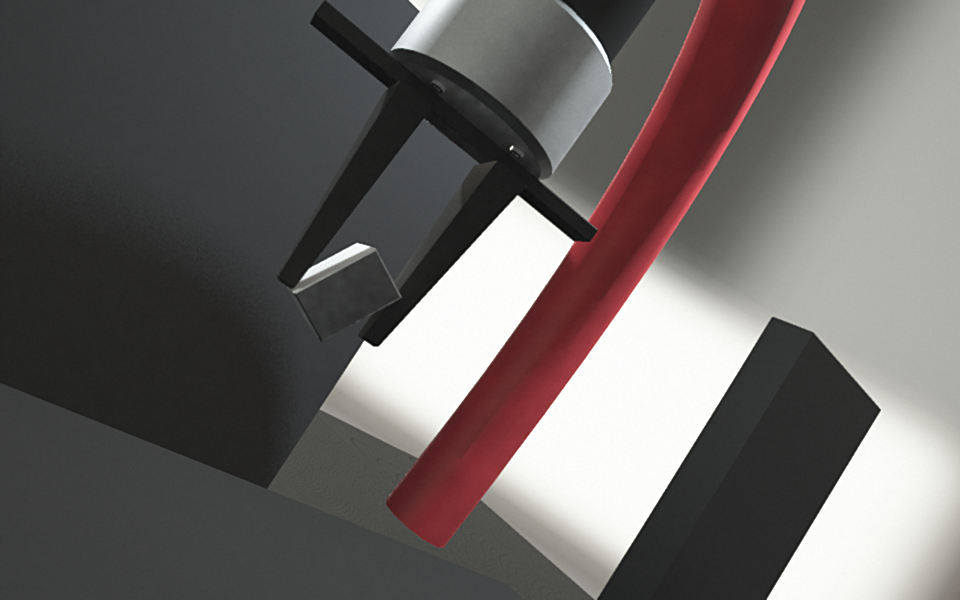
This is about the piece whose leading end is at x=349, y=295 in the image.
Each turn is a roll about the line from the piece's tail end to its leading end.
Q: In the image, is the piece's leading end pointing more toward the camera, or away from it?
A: Toward

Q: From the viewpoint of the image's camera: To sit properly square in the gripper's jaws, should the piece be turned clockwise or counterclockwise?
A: Counterclockwise
